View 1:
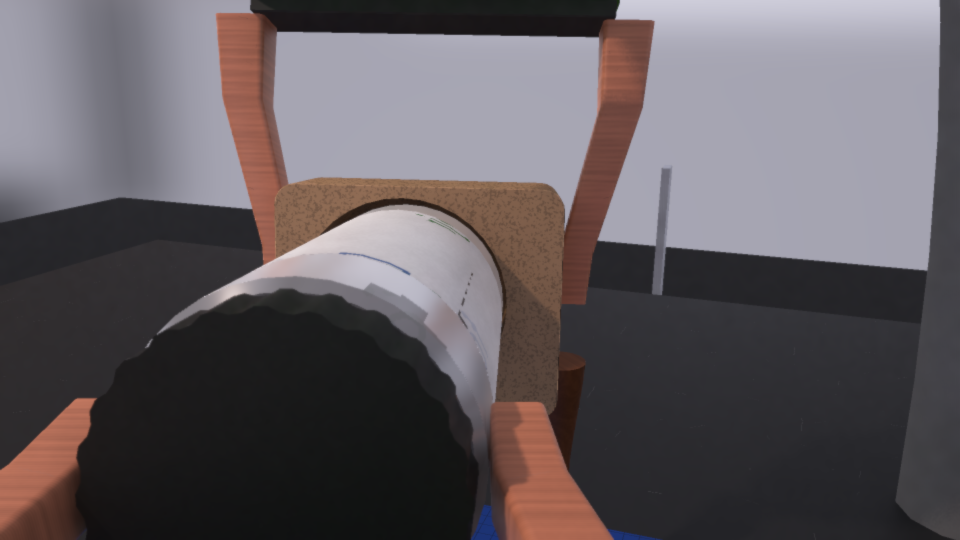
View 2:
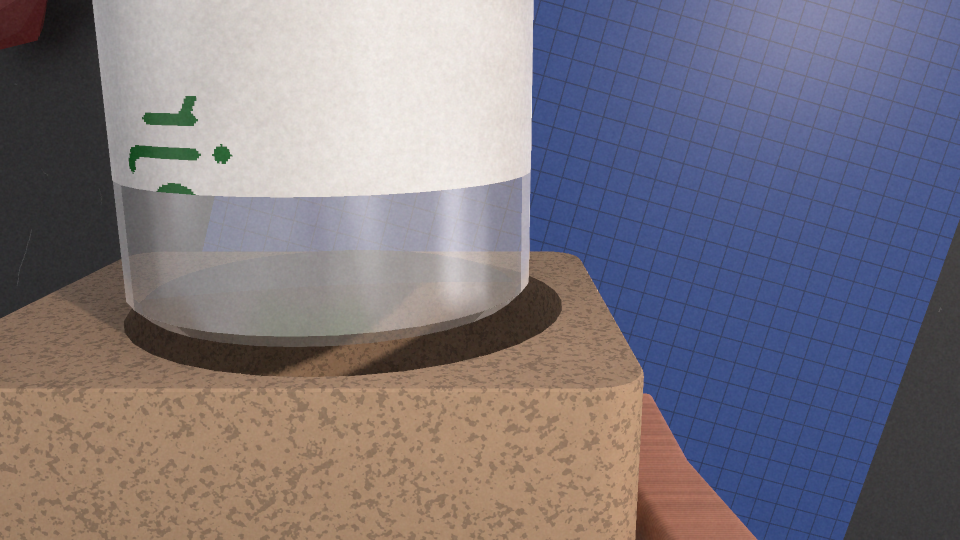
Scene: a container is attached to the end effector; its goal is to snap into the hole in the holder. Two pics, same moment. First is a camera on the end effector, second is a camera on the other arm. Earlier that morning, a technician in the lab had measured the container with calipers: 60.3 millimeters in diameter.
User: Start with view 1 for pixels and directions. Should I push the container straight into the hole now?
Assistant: Yes. It's lined up and straight, so slide it straight in.

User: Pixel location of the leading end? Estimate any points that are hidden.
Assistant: [406, 299]

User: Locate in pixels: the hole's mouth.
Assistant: [401, 303]

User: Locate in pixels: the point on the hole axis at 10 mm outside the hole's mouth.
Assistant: [396, 310]

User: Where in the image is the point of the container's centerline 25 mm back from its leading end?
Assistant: [394, 318]

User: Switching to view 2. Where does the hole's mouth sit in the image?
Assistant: [352, 300]

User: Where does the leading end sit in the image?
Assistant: [336, 287]

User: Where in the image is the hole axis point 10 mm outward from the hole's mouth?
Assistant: [349, 238]

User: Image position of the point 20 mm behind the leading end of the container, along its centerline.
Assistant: [330, 159]

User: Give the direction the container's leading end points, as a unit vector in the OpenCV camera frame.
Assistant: [0.00, 0.97, 0.24]

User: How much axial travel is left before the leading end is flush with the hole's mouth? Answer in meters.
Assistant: 0.003 m

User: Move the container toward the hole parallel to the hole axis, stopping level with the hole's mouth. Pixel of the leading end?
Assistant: [337, 303]

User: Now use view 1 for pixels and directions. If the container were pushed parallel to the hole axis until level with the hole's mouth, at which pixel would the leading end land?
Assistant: [408, 298]
